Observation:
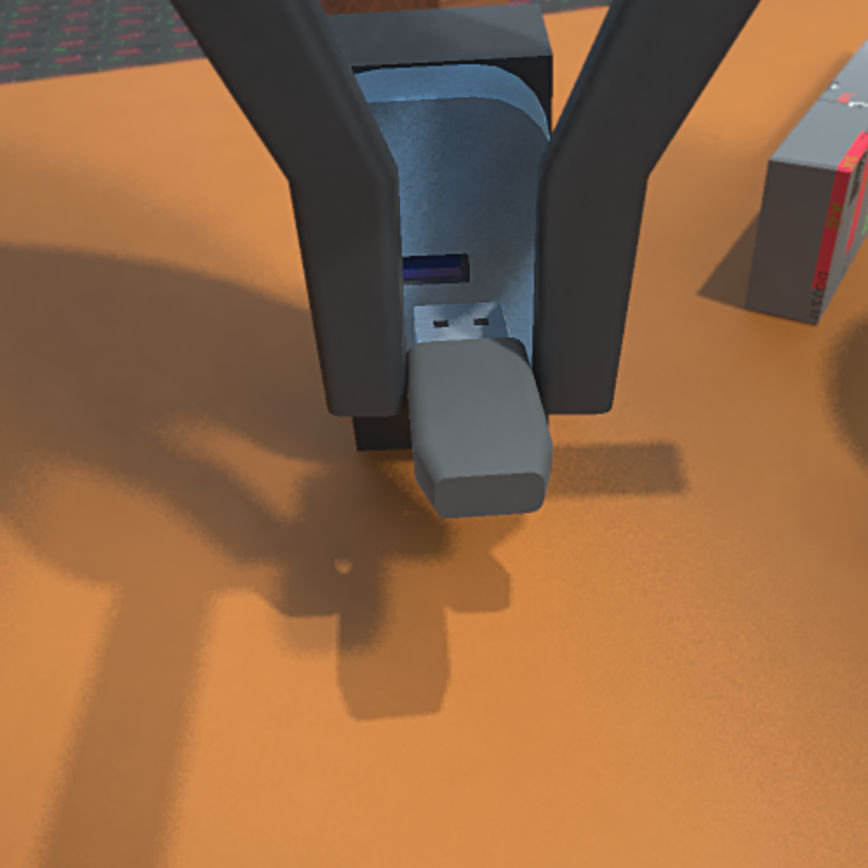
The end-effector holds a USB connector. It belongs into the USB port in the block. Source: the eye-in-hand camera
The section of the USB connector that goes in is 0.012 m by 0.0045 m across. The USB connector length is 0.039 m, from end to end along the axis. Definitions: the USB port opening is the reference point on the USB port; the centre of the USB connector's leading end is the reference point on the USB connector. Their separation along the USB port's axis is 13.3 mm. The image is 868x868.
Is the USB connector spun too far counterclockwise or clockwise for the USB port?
Clockwise

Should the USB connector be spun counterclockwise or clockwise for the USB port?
Counterclockwise

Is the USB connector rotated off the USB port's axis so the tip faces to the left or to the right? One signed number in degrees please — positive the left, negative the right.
5

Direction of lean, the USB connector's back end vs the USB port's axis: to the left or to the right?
Right

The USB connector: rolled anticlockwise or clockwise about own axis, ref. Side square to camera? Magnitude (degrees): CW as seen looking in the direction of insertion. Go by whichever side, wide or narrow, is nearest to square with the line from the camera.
8° clockwise

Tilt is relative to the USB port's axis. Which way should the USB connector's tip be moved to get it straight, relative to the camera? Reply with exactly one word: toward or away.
toward

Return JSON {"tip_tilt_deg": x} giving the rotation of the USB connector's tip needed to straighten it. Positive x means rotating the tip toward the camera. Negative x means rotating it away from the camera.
{"tip_tilt_deg": 3}

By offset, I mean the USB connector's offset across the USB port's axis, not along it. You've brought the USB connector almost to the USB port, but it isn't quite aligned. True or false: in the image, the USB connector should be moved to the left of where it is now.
True

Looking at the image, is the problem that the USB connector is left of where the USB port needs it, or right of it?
It's right of it.

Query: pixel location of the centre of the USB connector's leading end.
(457, 317)

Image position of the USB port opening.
(427, 270)

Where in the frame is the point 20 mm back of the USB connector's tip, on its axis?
(471, 396)

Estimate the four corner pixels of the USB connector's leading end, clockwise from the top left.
(413, 305), (501, 300), (501, 330), (414, 334)

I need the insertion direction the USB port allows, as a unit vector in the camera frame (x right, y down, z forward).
[0.00, -0.63, 0.77]

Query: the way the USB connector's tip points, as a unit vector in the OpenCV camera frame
[-0.08, -0.59, 0.81]

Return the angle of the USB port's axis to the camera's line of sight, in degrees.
28

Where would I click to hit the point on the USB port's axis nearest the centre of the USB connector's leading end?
(425, 317)

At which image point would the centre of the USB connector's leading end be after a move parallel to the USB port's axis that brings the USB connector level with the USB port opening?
(457, 270)
